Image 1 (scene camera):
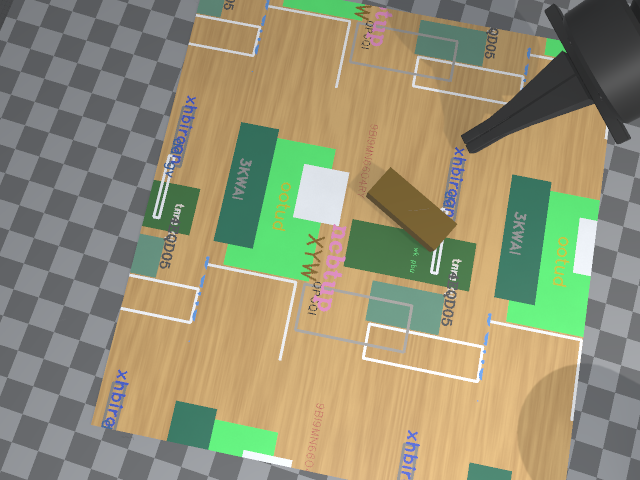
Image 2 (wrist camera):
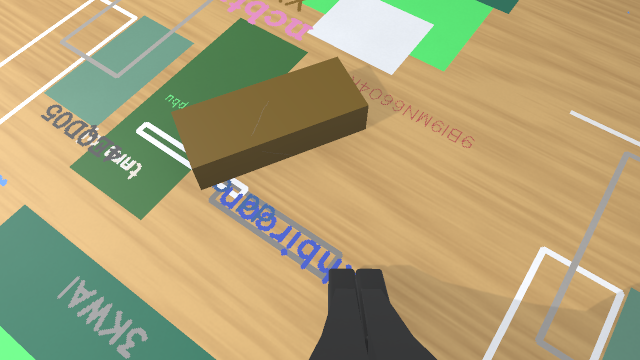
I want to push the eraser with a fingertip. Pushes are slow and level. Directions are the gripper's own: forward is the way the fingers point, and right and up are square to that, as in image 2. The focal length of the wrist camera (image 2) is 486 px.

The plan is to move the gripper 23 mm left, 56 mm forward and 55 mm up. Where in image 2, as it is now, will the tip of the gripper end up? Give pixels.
(283, 69)

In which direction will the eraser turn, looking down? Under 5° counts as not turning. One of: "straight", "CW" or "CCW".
CCW
